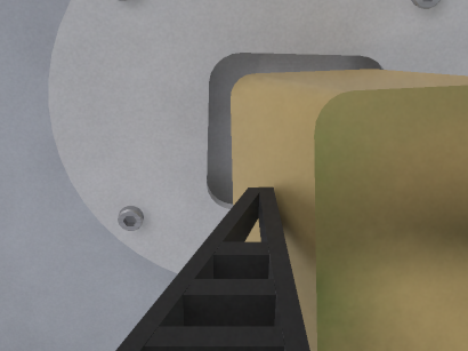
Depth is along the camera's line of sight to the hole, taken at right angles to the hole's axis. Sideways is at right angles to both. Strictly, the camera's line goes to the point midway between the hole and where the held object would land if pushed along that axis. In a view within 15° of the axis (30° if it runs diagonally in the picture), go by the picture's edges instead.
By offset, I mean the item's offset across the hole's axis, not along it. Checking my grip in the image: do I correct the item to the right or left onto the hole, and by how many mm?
Left, 3 mm
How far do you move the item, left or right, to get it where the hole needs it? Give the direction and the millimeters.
3 mm left
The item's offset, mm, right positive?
3 mm
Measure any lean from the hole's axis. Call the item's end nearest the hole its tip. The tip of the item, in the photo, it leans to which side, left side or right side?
left
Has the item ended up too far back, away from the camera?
No
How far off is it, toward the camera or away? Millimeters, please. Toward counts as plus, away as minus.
+1 mm
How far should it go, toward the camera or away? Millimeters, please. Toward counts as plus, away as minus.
-1 mm
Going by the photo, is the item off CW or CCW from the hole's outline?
It's off 2° CCW.
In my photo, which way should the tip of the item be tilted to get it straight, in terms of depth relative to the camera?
Toward the camera
